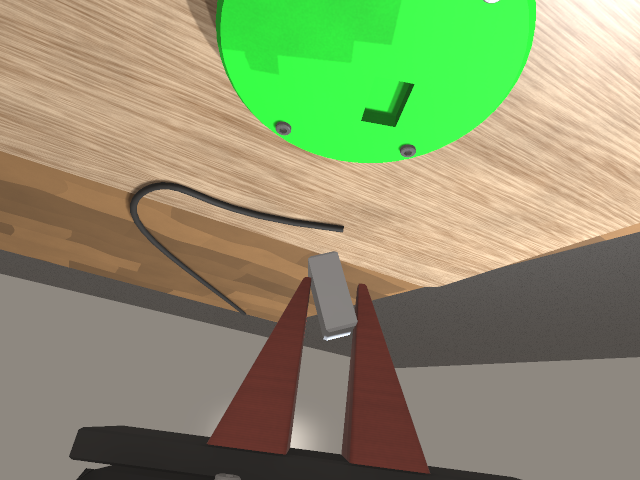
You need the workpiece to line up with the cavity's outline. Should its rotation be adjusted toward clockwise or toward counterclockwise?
It should be adjusted toward clockwise.

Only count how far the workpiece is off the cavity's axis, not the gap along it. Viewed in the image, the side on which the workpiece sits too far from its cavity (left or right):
Left

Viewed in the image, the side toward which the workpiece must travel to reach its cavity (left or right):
Right

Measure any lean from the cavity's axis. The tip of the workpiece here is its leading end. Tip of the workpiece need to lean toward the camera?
No

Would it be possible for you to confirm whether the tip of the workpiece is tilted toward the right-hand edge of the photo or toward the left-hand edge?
It is tilted toward the left-hand edge.

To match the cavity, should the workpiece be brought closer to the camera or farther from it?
Closer

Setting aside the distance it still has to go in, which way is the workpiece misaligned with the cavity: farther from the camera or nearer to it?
Farther

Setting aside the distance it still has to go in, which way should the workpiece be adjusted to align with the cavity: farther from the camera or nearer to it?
Nearer
